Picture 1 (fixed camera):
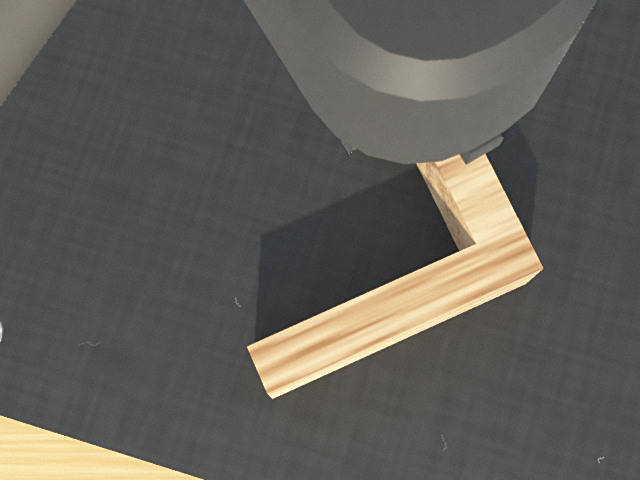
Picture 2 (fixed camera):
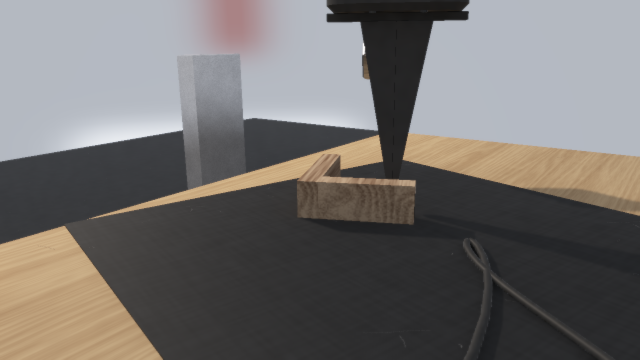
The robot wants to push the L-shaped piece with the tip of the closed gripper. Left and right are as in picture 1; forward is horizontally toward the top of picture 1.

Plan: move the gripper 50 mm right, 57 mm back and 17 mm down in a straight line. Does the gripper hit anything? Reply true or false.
true
